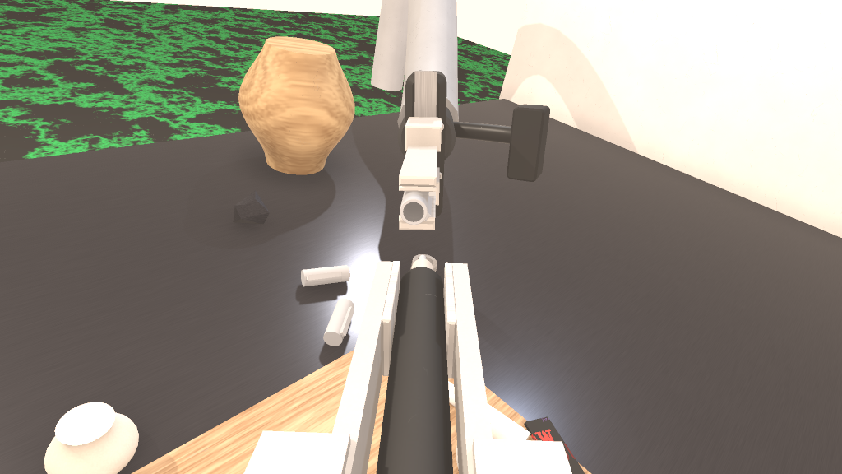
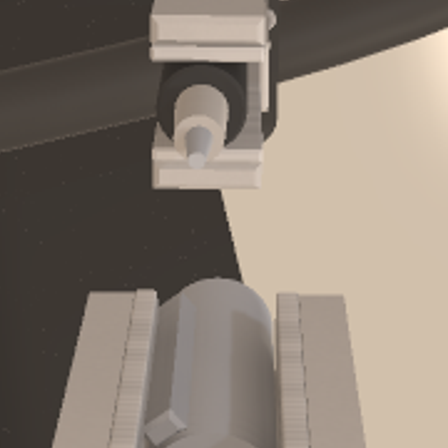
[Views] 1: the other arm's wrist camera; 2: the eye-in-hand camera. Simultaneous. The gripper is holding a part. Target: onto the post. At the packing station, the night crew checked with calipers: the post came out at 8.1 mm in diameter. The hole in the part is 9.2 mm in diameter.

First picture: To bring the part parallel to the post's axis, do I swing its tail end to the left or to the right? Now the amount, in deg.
Left, 1 degree
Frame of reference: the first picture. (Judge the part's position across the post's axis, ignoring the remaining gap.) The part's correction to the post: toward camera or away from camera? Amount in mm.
Away from camera, 3.5 mm.
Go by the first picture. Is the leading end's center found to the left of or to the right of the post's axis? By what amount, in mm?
Left, 4.8 mm
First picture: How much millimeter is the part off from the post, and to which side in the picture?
4.8 mm to the left
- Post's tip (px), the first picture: (422, 257)
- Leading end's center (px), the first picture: (413, 212)
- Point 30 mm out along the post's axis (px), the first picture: (423, 228)
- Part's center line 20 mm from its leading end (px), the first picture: (415, 198)
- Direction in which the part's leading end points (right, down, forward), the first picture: [-0.04, 0.39, -0.92]
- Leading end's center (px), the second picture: (218, 326)
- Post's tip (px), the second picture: (196, 160)
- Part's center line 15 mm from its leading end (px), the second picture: (215, 390)
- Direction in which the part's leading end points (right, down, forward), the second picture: [0.01, -0.39, 0.92]
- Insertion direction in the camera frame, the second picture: [0.01, -0.40, 0.91]
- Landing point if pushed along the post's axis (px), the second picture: (223, 192)
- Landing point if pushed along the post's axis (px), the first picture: (409, 248)
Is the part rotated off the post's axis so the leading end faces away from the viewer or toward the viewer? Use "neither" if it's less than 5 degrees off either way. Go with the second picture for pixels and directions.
neither
